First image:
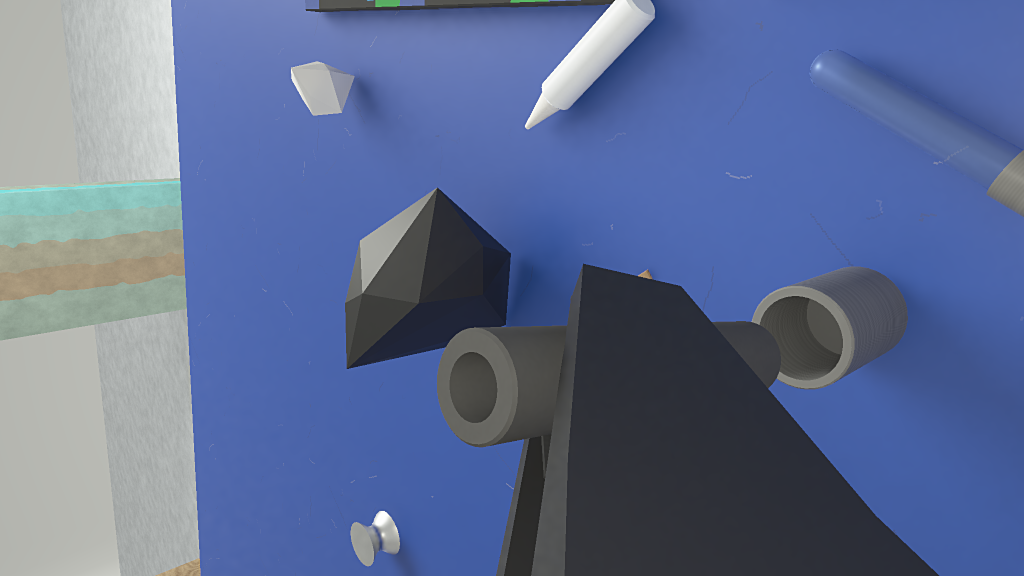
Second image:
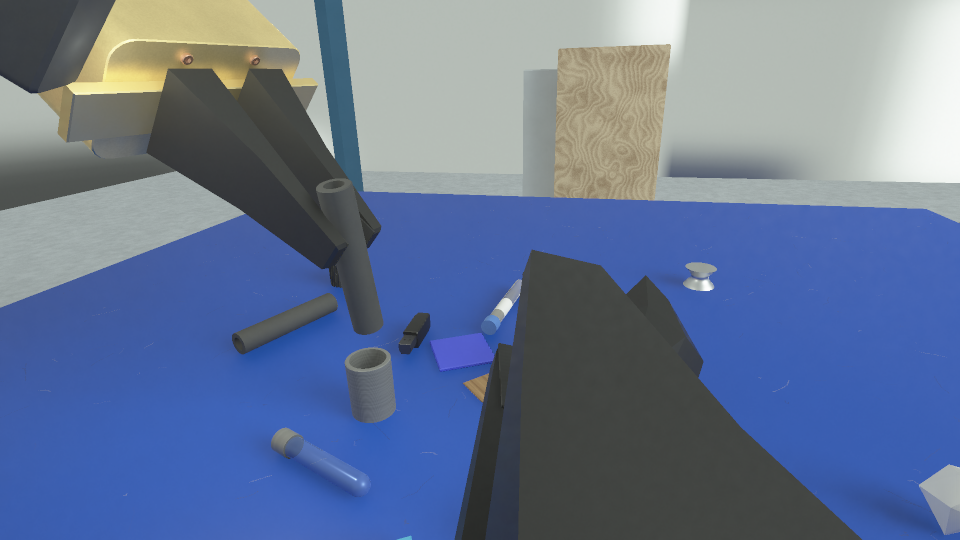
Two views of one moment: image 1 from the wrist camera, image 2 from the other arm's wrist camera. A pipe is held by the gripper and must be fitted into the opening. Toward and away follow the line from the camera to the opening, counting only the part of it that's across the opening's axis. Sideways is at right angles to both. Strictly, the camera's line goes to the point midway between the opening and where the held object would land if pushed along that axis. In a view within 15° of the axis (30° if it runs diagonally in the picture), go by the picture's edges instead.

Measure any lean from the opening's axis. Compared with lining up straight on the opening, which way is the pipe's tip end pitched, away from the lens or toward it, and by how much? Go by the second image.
Away from the lens, 10°

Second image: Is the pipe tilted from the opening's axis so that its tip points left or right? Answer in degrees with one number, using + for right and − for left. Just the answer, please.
5

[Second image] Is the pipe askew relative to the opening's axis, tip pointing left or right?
right

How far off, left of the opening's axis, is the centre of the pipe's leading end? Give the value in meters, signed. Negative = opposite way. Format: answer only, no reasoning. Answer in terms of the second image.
-0.002

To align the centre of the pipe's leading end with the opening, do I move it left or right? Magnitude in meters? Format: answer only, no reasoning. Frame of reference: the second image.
left, 0.002 m
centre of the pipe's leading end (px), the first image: [744, 358]
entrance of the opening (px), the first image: [798, 338]
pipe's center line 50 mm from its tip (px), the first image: [593, 374]
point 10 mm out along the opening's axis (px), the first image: [776, 348]
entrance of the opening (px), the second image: [367, 358]
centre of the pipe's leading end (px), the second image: [368, 325]
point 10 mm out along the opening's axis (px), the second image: [365, 341]
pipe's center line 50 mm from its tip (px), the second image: [346, 237]
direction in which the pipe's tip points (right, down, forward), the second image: [0.07, 0.84, 0.53]
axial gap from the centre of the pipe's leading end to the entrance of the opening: 0.019 m
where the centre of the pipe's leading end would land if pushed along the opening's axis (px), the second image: [372, 358]
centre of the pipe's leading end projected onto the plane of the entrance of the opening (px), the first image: [788, 338]

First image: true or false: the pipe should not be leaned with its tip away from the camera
true

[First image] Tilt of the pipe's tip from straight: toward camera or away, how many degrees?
Away, 8°
